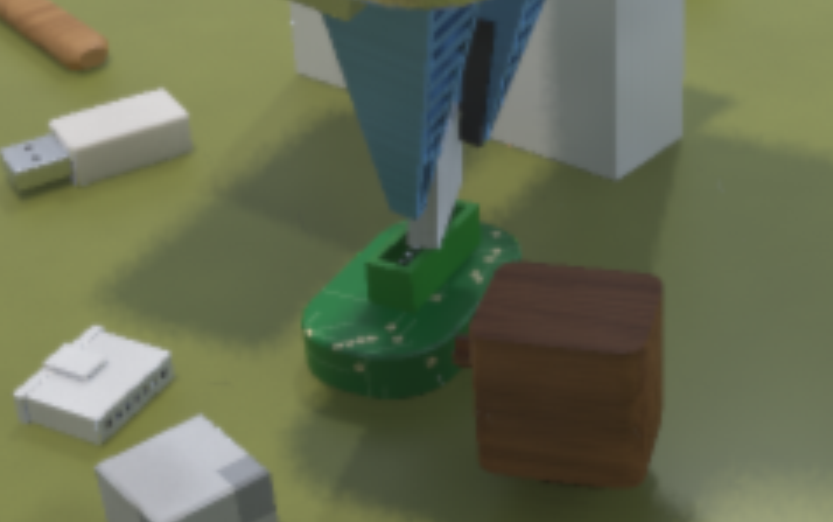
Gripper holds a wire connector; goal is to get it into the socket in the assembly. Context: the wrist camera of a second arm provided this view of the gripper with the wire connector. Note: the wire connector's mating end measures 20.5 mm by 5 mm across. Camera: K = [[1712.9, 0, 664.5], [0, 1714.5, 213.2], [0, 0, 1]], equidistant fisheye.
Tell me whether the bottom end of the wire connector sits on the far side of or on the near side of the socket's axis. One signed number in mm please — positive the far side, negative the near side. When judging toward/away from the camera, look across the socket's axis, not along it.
+1.7
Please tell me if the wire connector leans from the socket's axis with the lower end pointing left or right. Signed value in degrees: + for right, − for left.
-2.5
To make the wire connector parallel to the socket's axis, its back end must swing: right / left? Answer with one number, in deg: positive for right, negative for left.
-2.5
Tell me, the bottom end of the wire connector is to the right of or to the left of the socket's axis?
Right
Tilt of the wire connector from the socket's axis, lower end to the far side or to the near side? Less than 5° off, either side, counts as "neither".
neither
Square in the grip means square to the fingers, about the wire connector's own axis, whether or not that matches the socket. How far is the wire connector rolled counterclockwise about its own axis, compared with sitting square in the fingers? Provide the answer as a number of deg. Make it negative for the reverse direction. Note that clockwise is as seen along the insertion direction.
+17.4
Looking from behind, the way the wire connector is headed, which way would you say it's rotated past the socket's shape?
Counterclockwise.
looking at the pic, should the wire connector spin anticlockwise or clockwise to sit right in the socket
clockwise
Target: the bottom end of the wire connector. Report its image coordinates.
[435, 215]
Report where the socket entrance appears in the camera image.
[423, 232]
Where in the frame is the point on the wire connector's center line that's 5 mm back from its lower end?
[435, 189]
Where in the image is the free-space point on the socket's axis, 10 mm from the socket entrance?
[419, 179]
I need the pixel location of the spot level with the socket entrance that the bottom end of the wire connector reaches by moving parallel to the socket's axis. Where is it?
[436, 226]
